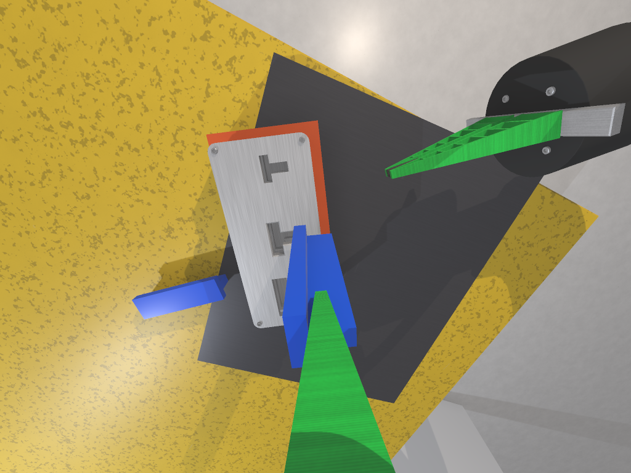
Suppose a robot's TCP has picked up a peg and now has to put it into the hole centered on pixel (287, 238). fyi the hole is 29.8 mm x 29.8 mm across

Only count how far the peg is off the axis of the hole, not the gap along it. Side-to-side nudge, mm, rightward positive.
-22.6 mm
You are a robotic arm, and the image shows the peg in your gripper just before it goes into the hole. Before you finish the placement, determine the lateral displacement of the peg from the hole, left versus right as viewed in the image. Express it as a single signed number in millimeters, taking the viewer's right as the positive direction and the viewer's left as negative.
+22.6 mm
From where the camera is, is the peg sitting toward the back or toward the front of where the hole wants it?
front
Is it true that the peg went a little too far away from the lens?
No
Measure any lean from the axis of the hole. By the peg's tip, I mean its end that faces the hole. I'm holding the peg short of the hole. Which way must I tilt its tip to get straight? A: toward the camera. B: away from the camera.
B
